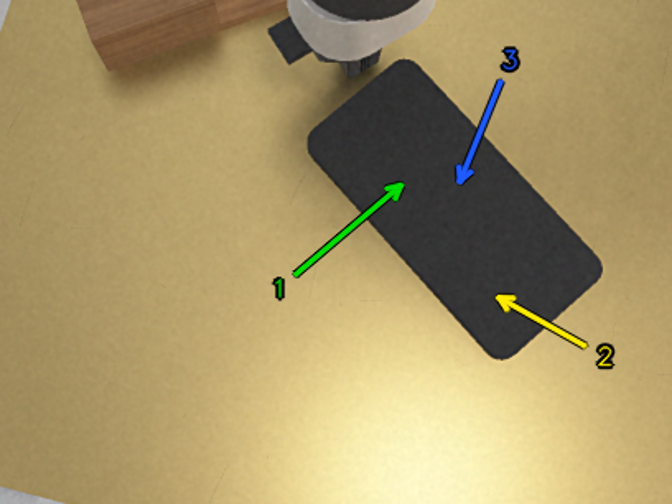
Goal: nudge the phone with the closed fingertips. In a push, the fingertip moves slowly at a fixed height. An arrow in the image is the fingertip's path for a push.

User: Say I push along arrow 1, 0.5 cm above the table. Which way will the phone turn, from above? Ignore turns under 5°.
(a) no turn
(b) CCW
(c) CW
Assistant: c
